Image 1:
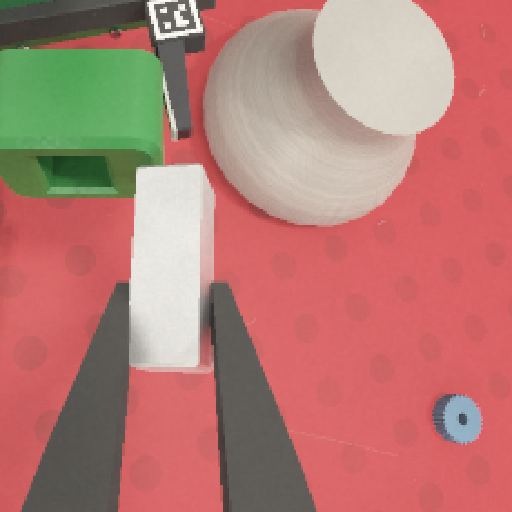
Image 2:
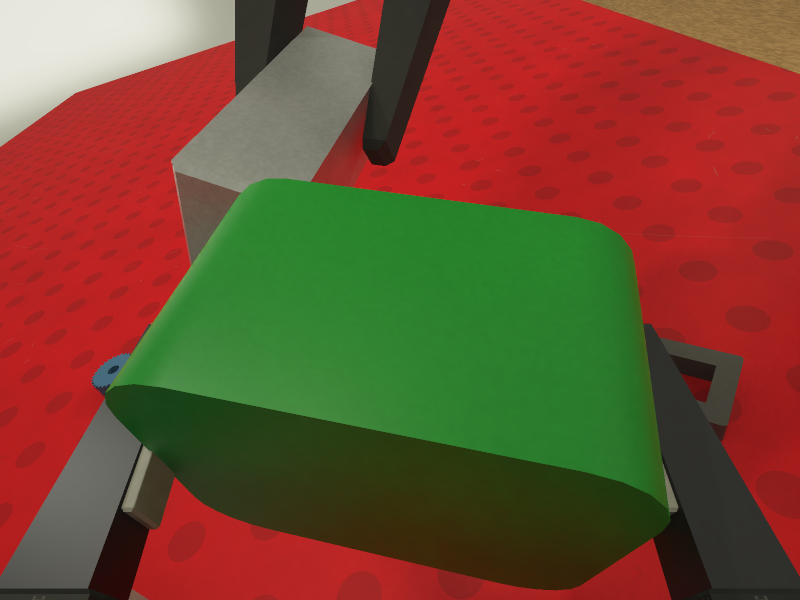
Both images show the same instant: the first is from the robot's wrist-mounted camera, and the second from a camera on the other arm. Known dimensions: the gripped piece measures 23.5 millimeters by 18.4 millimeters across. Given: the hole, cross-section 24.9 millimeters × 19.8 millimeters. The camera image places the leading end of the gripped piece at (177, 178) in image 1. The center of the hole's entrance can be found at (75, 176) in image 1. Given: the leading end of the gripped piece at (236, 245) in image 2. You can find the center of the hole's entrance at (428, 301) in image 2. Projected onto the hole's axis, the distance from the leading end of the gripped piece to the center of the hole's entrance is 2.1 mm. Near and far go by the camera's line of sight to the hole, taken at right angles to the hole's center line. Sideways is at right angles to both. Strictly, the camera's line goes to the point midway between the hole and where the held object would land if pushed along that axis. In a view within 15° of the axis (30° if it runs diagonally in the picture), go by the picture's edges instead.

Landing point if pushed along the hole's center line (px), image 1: (177, 171)
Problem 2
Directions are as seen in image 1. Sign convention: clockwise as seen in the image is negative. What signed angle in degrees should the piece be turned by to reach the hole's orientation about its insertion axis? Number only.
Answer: -12
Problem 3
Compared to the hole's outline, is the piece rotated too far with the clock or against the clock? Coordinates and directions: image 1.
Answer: against
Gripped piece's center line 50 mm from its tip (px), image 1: (172, 353)
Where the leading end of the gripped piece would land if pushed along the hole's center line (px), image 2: (230, 254)
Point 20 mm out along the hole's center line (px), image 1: (71, 240)
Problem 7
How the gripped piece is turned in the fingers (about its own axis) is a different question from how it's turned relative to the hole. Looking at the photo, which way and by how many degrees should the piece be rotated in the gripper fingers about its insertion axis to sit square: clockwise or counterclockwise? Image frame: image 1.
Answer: clockwise, 12°
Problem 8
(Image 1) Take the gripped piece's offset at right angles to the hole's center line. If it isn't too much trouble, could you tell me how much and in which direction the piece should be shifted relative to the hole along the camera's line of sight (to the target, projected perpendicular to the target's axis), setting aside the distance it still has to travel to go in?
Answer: 6 mm away from the camera
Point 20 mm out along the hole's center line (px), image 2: (447, 215)
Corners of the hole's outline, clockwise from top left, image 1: (33, 158), (103, 158), (112, 192), (50, 192)
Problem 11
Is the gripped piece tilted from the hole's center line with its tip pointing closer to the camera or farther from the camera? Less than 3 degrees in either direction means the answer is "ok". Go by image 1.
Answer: ok
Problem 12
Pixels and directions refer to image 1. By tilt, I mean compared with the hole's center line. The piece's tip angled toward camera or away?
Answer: toward
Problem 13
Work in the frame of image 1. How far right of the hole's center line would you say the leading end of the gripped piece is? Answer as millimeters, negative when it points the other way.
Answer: 30
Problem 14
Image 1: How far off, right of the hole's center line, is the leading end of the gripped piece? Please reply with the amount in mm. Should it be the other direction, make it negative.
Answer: 30
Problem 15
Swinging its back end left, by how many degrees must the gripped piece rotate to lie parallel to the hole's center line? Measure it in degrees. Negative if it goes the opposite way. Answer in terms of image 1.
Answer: -1
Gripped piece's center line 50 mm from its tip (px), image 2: (337, 99)
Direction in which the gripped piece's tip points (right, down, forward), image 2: [-0.23, 0.72, -0.65]
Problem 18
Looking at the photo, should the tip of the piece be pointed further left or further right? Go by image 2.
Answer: It should be pointed further right.
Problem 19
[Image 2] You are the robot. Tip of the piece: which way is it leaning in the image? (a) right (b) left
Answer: b
